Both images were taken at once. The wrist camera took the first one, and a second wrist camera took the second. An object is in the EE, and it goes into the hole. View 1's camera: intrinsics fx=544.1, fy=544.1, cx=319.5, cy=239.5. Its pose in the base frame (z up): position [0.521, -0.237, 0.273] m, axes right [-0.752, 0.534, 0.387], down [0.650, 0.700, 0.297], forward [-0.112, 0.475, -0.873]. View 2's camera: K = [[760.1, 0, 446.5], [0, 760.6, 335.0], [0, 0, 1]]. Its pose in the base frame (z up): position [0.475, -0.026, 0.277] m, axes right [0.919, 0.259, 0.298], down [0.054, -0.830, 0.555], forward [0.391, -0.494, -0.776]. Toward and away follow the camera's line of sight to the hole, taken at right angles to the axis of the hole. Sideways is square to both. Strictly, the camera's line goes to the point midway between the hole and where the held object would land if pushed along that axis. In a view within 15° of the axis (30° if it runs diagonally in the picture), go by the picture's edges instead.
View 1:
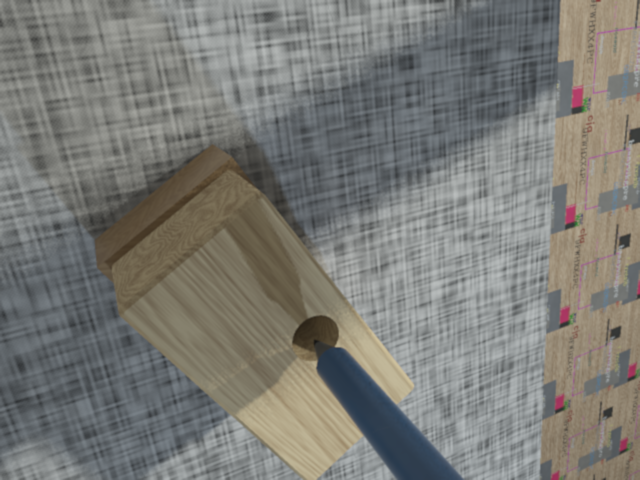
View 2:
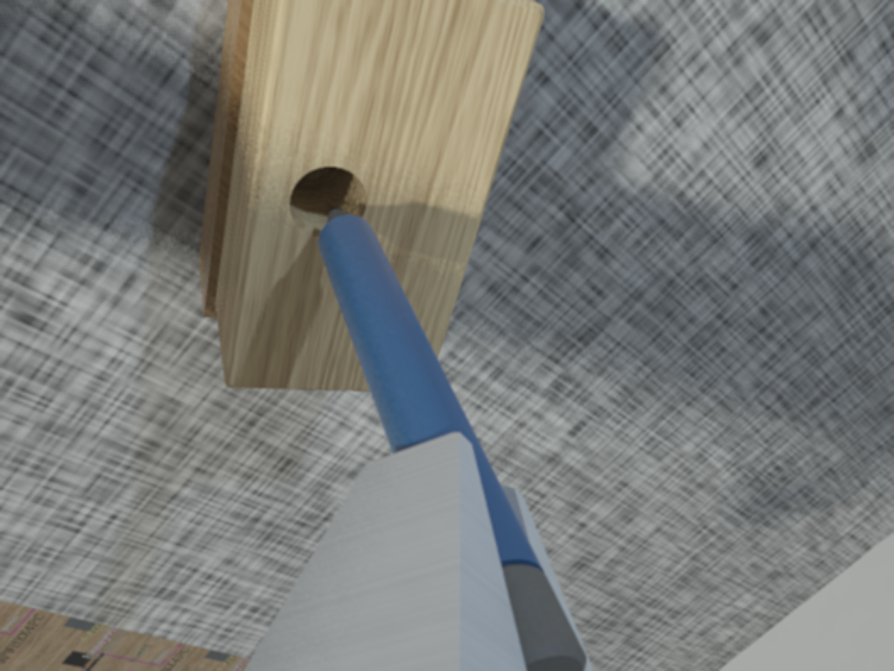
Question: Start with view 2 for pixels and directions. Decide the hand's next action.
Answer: It's lined up and straight, so guide it straight in.
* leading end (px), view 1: (314, 340)
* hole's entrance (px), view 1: (315, 338)
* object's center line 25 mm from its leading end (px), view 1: (340, 372)
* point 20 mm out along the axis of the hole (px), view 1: (336, 362)
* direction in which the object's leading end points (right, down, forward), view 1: [-0.39, -0.30, 0.87]
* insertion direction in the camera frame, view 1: [-0.39, -0.30, 0.87]
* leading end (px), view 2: (332, 209)
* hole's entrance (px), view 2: (328, 203)
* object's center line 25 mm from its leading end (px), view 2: (351, 253)
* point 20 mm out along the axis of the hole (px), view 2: (343, 237)
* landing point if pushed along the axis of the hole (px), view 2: (331, 206)
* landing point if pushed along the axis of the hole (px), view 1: (313, 338)
